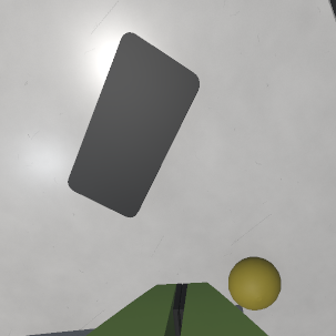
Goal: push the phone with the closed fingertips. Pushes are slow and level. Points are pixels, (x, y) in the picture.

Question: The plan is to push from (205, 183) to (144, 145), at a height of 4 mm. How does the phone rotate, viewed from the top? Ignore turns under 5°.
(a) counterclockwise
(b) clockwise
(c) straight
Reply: c
